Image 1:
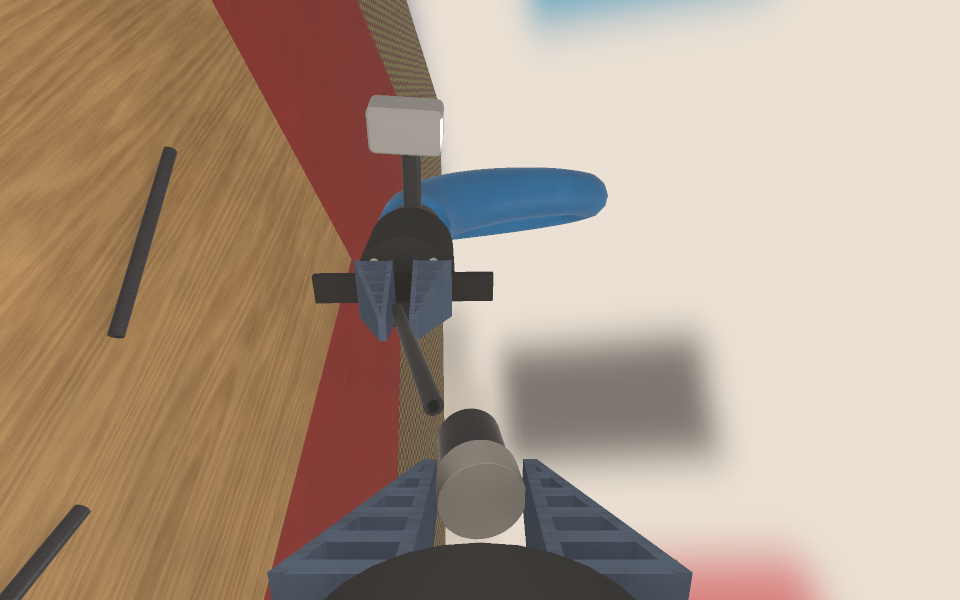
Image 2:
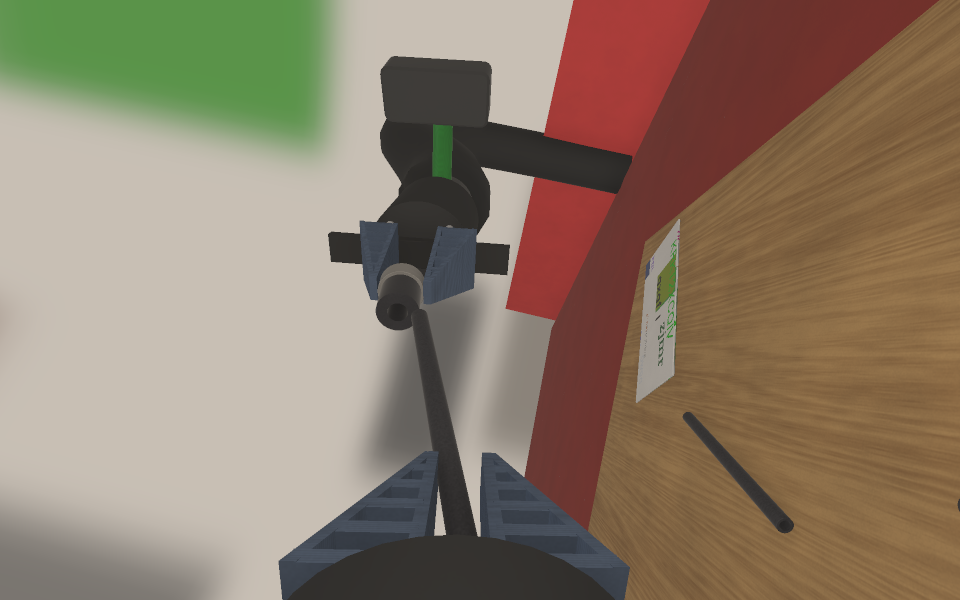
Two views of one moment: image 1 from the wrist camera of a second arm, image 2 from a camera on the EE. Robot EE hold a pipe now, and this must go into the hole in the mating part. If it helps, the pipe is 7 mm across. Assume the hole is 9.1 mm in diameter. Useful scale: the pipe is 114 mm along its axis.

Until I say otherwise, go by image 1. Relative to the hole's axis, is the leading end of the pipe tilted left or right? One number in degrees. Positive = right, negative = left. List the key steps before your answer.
Leading end at (433, 406)
50 mm back along its center line: (412, 350)
If it were straight, that would be at (428, 349)
The difference has a component of 16.3 px left
At about 2.35 px/mm, that's 16.3 / 2.35 = 6.9 mm
Its back end leans asin(6.9 / 50) = 8° that way, so its leading end points right
=> 8
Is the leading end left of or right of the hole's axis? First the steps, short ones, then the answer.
Leading end at (433, 406), hole at (468, 436)
Gap along the axis ≈ 11.5 mm
Pushed straight in, it lands at (435, 424)
Its miss has a component of 31.5 px left
Scale that way ≈ 3.3 px/mm
Offset = 31.5 / 3.3 = 9.5 mm
=> Left
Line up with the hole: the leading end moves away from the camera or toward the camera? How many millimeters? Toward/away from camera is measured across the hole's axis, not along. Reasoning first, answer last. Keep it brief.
Image 1: leading end at (433, 406), hole at (468, 436)
Image 2: leading end at (419, 316), hole at (397, 312)
Let g be the gap along the axis, d the offset away from image 1's camera, and s the offset to the right in image 1
s ≈ -9.5 mm
In image 1 it looks 11.6 mm out along the axis: 0.54 g - 0.84 d - 0.05 s = 11.6
In image 2 it looks 0.1 mm out along the axis: 0.5 g + 0.87 d + 0.06 s = 0.1
Solving: g = 11.5 mm, d = -5.8 mm
=> Away, 5.8 mm
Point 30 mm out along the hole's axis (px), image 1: (459, 391)
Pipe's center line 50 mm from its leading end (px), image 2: (434, 392)
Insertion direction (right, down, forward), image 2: [-0.07, -0.47, 0.88]
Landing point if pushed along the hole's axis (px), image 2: (420, 303)
